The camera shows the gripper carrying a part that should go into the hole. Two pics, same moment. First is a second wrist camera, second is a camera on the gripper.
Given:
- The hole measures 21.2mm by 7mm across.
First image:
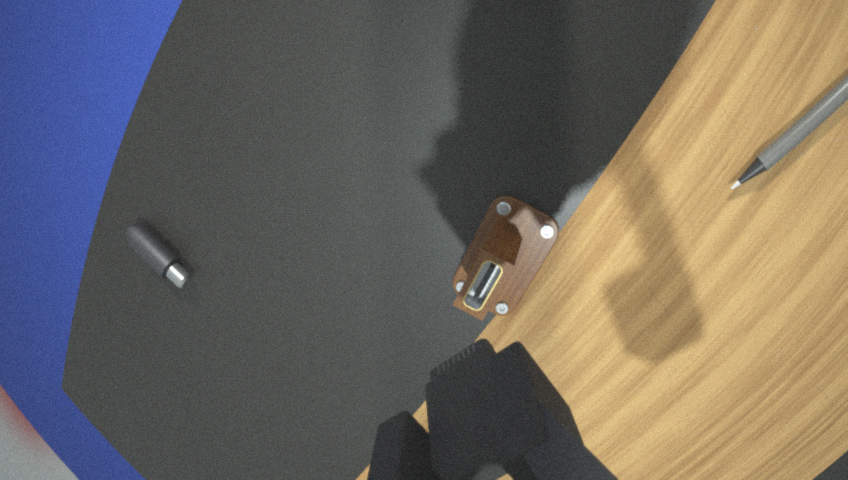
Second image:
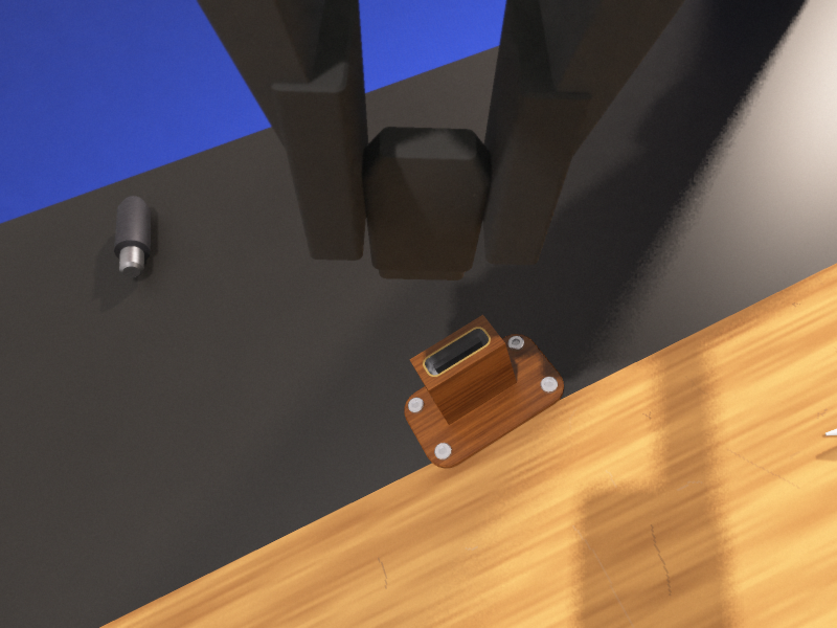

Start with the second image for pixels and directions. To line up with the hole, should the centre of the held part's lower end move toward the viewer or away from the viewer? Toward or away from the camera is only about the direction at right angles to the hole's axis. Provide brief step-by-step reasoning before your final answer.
The second image: tip at (421, 268), hole at (456, 351)
The first image: tip at (461, 361), hole at (482, 286)
Let g be the gap along the axis, d the offset away from the second image's camera, and s the offset to the right in the second image
s ≈ 0.3 mm
In the second image it looks 21.9 mm out along the axis: 0.54 g + 0.84 d = 21.9
In the first image it looks 22.9 mm out along the axis: 0.49 g - 0.23 d - 0.84 s = 22.9
Solving: g = 45.7 mm, d = -3.3 mm
Final answer: away

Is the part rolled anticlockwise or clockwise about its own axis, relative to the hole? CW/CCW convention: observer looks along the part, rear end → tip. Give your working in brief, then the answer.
Across its tip, its midline runs from (378, 267) to (464, 269)
Matched to the hole, that would run from (383, 286) to (458, 250)
So it's rolled about 30° clockwise
Final answer: clockwise

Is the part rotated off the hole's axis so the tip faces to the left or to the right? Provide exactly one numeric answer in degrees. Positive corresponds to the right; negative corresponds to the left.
-12

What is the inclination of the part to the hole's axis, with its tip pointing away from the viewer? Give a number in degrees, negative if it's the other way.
16
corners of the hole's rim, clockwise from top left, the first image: (486, 259), (503, 268), (478, 311), (462, 302)
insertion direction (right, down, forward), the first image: [0.31, -0.37, 0.88]
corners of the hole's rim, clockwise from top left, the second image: (422, 361), (479, 326), (491, 341), (432, 377)
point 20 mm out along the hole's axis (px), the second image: (441, 316)
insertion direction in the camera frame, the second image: [0.26, 0.54, 0.80]
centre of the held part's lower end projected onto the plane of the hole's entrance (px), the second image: (460, 358)
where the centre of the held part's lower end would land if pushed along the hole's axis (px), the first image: (489, 290)

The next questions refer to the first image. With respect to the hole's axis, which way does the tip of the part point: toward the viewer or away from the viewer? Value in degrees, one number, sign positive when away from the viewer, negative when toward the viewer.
7

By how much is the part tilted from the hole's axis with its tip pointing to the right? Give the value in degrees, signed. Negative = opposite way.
-19
